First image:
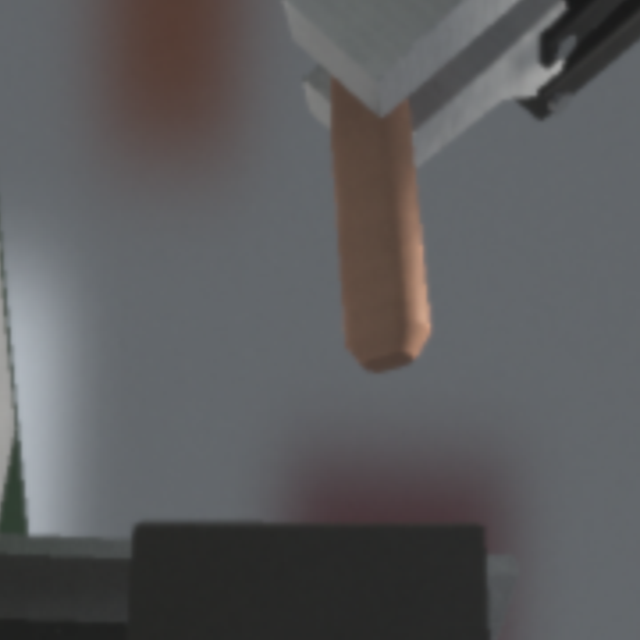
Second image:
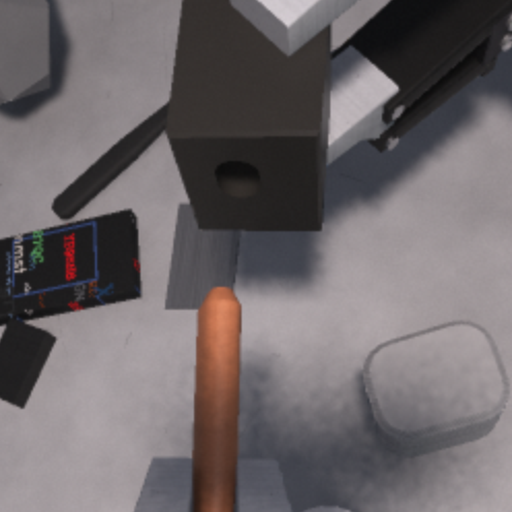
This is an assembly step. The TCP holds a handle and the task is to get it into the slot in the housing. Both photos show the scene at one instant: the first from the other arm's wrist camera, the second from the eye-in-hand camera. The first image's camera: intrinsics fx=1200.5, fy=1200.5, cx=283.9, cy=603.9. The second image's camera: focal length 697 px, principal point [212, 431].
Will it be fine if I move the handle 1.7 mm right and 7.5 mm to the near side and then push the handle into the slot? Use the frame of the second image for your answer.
Not yet. That move goes the wrong way. Swing the handle's rear end 4 degrees left and 3 degrees to the near side, pivoting on its leading end. Roll it 28 degrees counterclockwise, as seen from its rear end. Move the handle 1.7 mm right and 7.5 mm to the far side. Then push it straight in.
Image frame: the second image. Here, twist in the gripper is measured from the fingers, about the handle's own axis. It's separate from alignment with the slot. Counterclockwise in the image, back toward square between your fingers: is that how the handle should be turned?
Yes
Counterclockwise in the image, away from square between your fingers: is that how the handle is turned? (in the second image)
No
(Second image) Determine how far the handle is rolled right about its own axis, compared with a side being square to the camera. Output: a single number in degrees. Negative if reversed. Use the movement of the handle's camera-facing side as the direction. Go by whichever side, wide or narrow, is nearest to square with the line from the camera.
19
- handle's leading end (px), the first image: [388, 362]
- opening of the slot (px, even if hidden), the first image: [338, 575]
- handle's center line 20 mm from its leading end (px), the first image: [379, 245]
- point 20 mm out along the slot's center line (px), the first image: [338, 448]
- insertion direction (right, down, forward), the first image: [-0.01, 0.95, -0.32]
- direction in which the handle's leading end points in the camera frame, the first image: [0.05, 0.96, -0.26]
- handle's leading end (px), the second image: [219, 293]
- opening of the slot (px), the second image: [238, 179]
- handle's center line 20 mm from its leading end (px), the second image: [217, 377]
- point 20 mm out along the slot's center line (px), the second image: [231, 252]
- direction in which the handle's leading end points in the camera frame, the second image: [0.03, -0.99, 0.17]
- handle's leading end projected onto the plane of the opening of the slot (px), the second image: [233, 161]
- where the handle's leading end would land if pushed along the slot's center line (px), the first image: [392, 576]
